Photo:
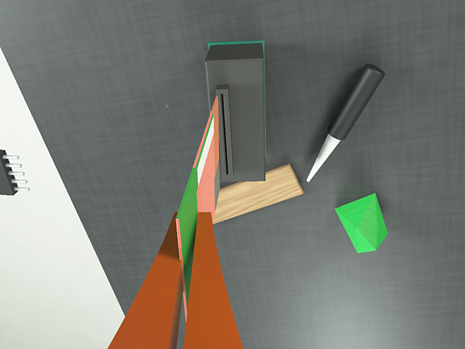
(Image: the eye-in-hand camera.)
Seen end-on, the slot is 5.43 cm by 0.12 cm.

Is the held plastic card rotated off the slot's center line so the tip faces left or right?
right
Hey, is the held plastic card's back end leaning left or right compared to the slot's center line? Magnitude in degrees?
left, 3°
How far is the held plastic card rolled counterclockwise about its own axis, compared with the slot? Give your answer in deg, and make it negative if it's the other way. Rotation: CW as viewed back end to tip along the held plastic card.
-4
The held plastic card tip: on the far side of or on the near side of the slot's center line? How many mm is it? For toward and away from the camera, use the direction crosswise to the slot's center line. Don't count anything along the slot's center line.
near side, 17.1 mm
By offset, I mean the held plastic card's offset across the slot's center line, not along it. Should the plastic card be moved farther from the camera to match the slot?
Yes
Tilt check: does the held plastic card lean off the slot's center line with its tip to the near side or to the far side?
near side
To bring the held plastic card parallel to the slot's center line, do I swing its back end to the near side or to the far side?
near side
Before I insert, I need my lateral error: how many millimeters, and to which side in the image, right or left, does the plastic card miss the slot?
3.0 mm, left
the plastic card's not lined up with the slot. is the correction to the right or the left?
to the right
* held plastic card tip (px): (218, 146)
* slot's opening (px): (224, 136)
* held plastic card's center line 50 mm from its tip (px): (201, 211)
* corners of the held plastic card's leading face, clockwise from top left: (216, 98), (218, 98), (219, 188), (218, 188)
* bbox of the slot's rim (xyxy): [221, 96, 228, 173]
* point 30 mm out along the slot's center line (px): (222, 159)
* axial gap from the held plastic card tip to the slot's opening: 49.4 mm
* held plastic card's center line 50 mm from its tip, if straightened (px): (209, 203)
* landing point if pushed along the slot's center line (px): (223, 110)
